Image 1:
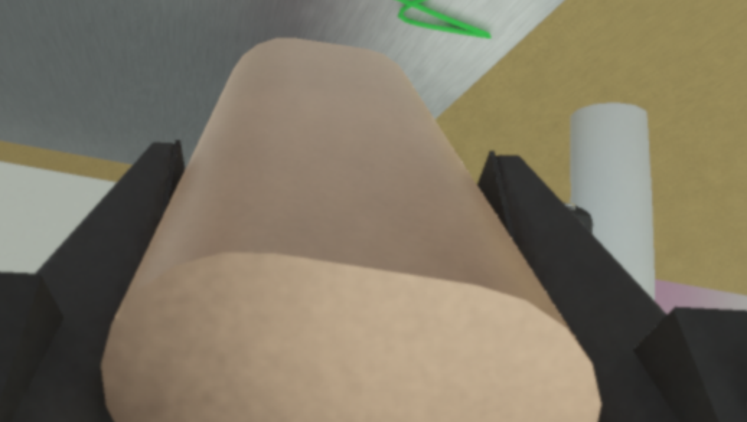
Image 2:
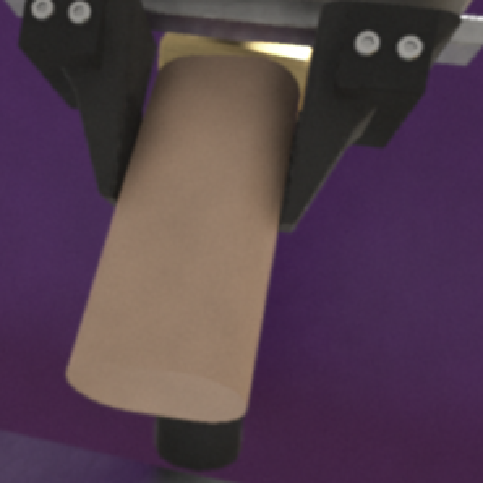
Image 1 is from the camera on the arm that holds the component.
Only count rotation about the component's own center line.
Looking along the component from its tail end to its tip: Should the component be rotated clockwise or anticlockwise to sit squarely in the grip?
anticlockwise

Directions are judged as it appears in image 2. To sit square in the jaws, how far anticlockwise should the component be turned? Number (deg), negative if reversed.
-7

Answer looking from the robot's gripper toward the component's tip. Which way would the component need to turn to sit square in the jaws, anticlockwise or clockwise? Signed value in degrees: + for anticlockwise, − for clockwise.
7

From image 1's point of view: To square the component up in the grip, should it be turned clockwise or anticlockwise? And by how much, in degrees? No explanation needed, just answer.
7° anticlockwise
